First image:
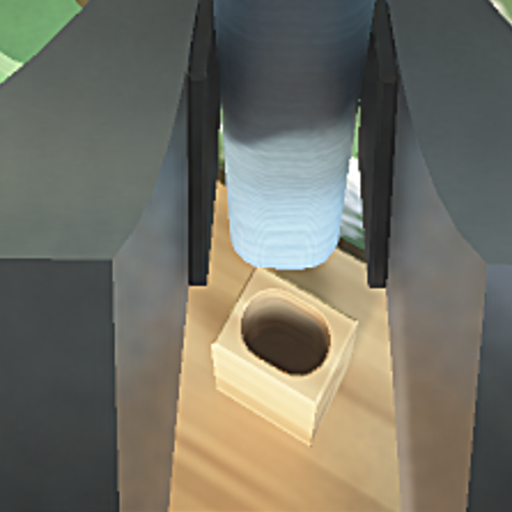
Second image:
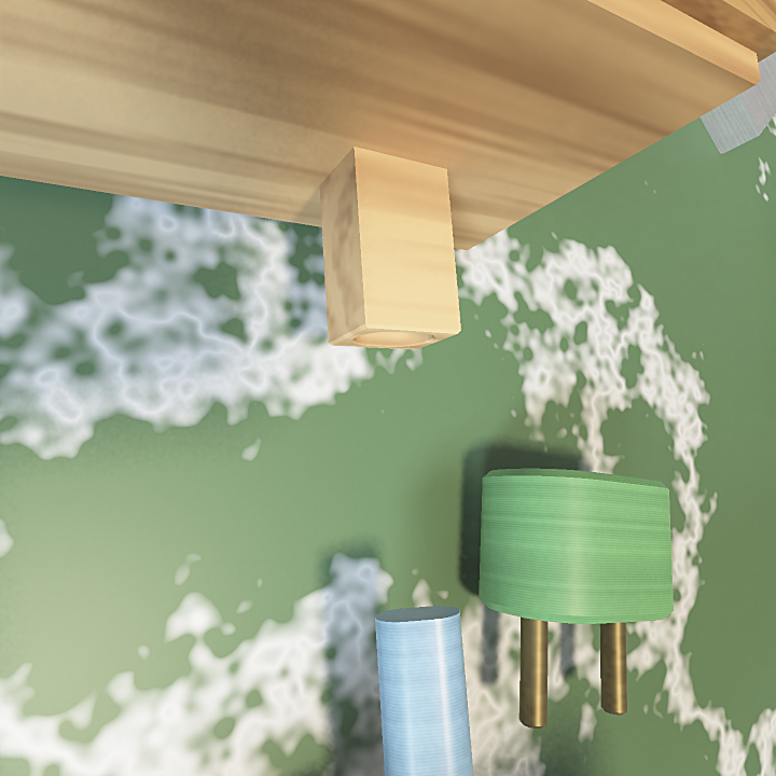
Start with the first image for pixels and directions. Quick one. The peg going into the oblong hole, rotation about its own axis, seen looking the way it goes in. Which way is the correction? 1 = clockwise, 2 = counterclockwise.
1
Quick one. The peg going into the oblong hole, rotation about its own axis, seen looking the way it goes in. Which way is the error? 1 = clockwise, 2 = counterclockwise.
2
